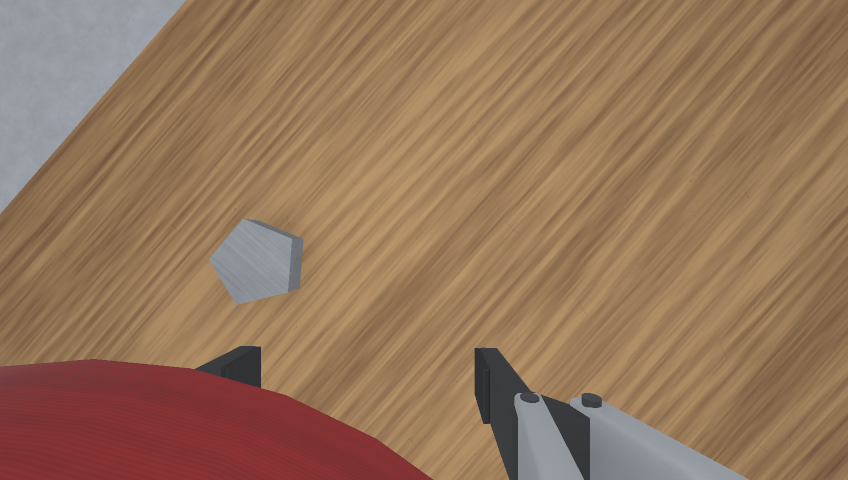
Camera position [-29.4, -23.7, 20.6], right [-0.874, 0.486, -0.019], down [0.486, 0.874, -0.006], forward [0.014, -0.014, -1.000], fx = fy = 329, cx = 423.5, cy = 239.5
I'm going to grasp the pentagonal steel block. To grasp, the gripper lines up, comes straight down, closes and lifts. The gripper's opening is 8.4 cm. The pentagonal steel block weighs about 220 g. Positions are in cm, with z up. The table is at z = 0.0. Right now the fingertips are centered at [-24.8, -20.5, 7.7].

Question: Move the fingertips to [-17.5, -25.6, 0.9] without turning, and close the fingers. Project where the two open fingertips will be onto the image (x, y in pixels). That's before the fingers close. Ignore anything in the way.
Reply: [175, 308] and [312, 308]

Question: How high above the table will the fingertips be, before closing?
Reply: 0.9 cm

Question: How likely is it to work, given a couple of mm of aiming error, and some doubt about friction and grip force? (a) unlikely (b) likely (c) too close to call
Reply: c

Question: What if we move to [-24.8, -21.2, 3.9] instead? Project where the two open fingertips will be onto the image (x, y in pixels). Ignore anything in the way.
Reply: [292, 327] and [456, 328]

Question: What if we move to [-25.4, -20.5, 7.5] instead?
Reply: [277, 359] and [486, 361]
